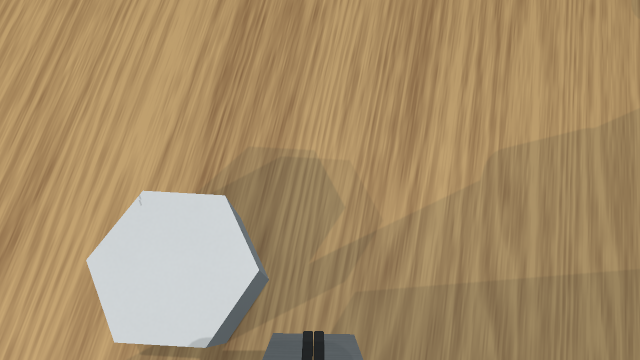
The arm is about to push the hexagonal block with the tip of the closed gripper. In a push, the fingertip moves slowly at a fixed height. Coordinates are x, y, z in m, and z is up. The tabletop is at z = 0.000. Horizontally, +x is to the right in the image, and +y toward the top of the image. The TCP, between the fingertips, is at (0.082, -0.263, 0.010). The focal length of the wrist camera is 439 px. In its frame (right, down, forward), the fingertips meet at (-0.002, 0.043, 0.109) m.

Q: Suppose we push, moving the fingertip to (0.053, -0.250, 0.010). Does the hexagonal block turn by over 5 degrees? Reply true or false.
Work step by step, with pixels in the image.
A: The push goes from (313, 355) to (200, 299).
In the image, it goes mostly left.
The center of mass is at (186, 270).
The push's line passes below the center of mass.
Pushing left, below the center of mass, turns it clockwise.
Answer: true

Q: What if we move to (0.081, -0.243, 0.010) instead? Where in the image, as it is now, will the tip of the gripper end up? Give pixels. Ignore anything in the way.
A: (308, 272)
